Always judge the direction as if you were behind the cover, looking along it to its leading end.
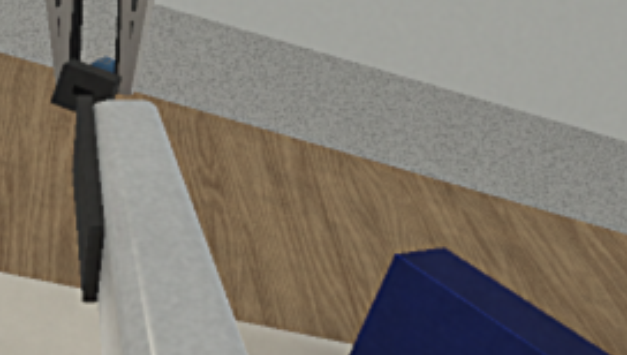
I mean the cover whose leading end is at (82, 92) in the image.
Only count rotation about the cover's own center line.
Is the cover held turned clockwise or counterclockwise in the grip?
counterclockwise
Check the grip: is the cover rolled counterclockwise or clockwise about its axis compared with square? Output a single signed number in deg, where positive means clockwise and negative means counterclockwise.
-16.4
